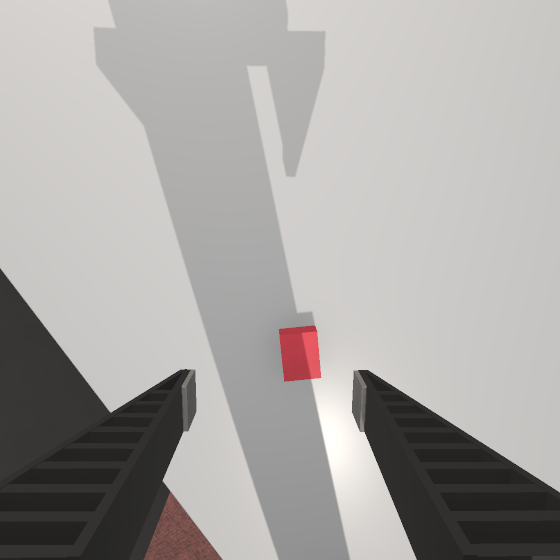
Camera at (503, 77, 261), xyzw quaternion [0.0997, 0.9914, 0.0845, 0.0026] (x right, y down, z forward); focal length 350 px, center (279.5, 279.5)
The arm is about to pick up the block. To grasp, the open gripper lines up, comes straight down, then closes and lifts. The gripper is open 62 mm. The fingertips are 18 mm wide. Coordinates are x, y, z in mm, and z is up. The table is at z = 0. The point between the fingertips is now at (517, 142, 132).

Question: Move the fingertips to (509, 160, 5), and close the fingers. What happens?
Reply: It's held firmly, and lifts cleanly.

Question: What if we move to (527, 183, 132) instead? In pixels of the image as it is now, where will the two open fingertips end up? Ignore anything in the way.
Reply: (195, 485) and (343, 485)

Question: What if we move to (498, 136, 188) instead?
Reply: (214, 469) and (478, 469)

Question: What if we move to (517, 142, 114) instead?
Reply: (205, 370) and (343, 371)

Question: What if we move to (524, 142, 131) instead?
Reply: (177, 393) and (332, 394)
